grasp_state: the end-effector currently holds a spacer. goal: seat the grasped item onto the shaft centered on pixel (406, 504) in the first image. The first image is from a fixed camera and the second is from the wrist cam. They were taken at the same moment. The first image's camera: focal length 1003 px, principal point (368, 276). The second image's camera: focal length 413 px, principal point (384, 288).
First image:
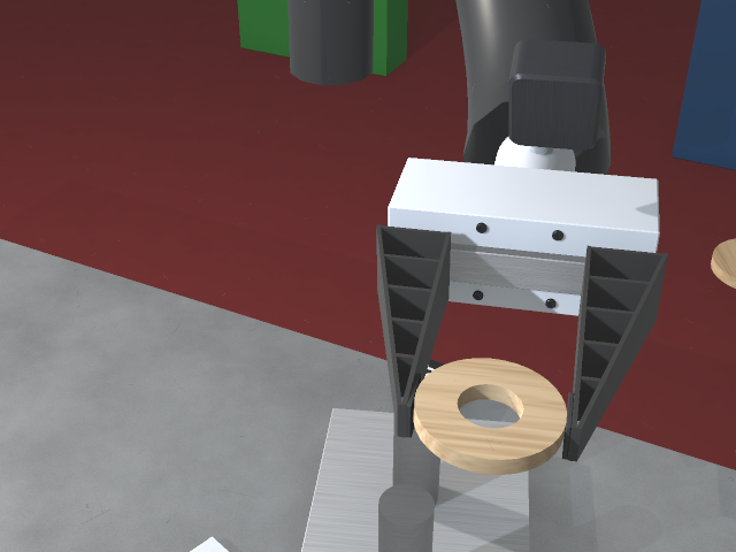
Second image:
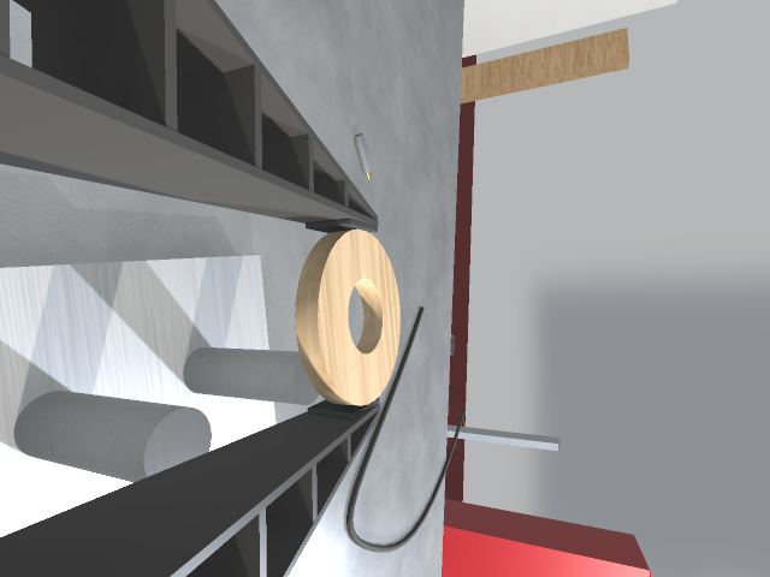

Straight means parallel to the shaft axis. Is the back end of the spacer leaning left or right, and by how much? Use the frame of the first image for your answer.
Right, 2°
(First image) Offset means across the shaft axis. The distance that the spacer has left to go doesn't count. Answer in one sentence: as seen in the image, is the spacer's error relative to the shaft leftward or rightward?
Its error is rightward.
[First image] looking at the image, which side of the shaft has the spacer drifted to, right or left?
right
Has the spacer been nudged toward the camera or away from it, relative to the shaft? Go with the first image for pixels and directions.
Away from it
